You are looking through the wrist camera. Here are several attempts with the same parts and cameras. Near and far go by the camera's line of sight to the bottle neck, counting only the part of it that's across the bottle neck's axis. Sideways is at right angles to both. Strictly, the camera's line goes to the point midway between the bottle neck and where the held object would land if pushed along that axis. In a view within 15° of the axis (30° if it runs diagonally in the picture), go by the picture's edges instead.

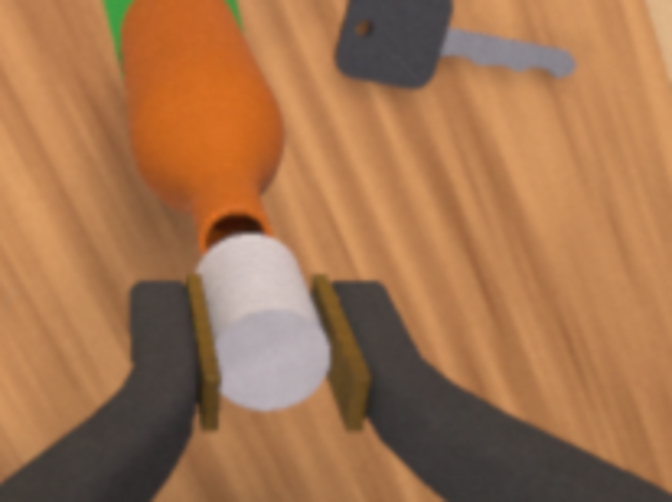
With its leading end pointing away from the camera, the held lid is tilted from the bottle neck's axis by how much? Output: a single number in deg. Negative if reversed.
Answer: 0.0
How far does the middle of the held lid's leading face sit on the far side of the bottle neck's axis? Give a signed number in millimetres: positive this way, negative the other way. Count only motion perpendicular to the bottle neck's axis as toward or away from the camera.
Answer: 0.2
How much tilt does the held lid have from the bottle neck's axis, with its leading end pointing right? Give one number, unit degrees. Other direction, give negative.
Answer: 0.0
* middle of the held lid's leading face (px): (246, 280)
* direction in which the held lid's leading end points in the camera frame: [0.00, -0.44, 0.90]

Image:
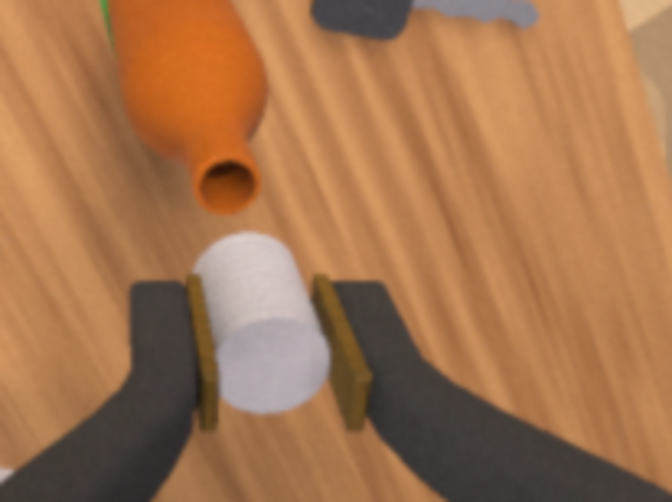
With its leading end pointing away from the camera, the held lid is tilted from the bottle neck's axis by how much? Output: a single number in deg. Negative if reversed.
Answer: -1.2
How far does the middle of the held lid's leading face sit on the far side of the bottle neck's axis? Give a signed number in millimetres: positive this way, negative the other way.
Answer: 0.3
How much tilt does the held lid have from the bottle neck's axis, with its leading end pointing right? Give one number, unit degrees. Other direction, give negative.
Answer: 0.4
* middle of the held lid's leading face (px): (243, 276)
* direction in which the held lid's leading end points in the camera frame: [-0.03, -0.50, 0.86]

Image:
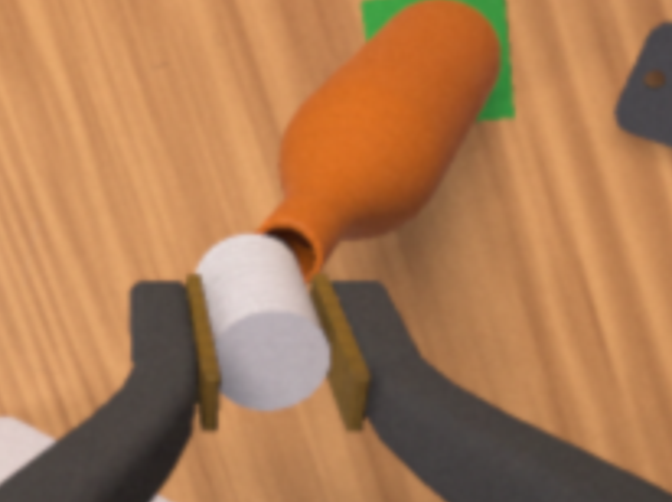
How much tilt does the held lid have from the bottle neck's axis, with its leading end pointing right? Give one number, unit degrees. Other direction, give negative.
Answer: -24.4
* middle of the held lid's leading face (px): (246, 279)
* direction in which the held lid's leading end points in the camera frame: [0.00, -0.45, 0.90]

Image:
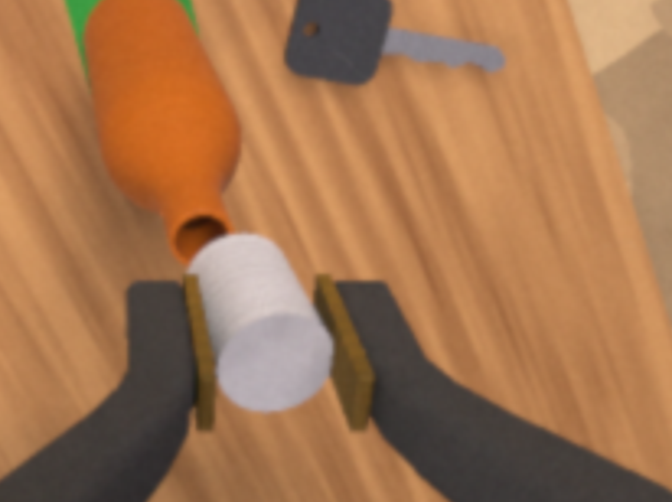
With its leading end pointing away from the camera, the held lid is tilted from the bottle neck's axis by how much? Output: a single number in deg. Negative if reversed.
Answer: -2.0
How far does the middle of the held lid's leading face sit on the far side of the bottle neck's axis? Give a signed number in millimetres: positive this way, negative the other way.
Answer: -7.0
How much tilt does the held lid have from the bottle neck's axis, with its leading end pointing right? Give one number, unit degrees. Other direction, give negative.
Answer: -2.9
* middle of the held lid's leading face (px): (236, 278)
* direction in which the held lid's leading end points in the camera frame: [-0.11, -0.47, 0.88]

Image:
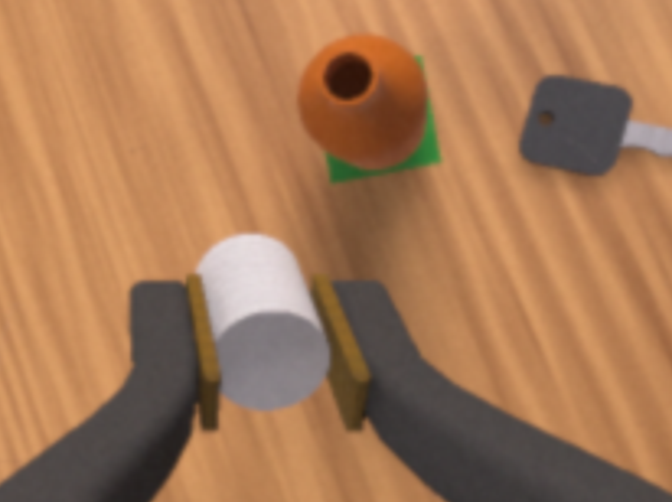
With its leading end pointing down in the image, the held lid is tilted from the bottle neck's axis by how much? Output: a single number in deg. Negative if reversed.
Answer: -24.4
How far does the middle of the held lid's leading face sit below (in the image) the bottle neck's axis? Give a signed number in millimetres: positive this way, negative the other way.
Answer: 32.4
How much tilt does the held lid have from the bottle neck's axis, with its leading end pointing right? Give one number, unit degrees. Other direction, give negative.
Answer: -16.5
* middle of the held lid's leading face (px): (246, 279)
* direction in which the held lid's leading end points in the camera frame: [0.00, -0.45, 0.90]

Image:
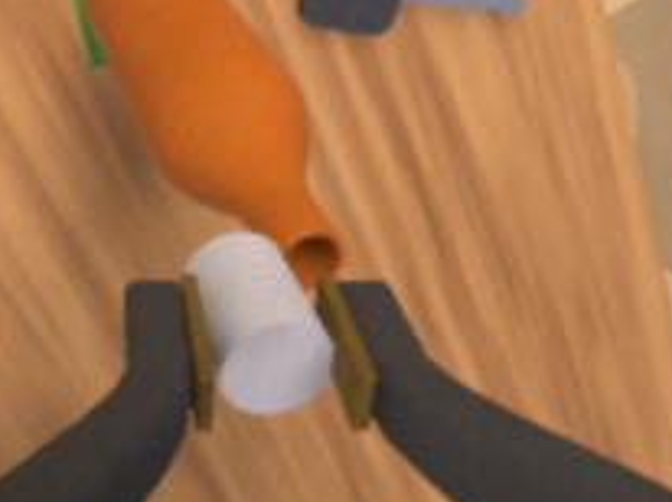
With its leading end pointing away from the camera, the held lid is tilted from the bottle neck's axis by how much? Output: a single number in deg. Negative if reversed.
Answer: 0.8
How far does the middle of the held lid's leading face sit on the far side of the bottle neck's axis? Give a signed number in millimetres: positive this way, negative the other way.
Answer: -8.5
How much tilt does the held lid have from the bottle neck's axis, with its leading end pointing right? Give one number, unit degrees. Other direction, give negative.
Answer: 0.5
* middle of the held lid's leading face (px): (232, 275)
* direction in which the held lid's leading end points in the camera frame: [-0.16, -0.53, 0.83]

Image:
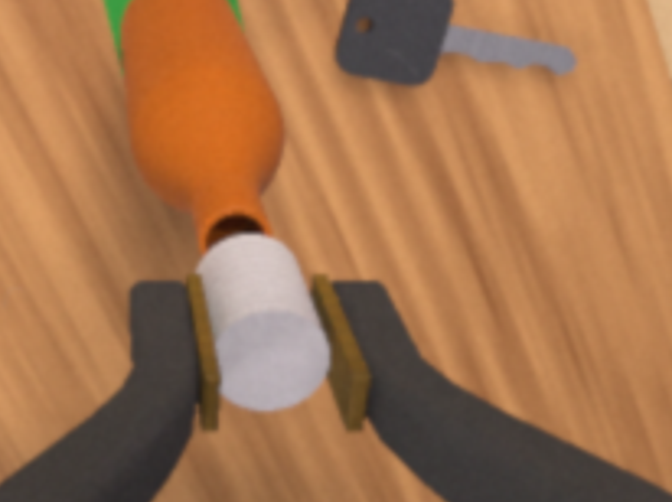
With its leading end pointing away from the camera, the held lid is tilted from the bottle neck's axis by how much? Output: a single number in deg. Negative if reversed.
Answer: 0.0
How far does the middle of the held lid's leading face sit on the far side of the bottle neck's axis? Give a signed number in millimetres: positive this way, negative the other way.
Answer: 0.0
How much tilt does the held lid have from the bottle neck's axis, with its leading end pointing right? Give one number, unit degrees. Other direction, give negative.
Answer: 0.0
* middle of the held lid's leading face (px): (246, 279)
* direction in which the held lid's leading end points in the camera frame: [0.00, -0.45, 0.90]
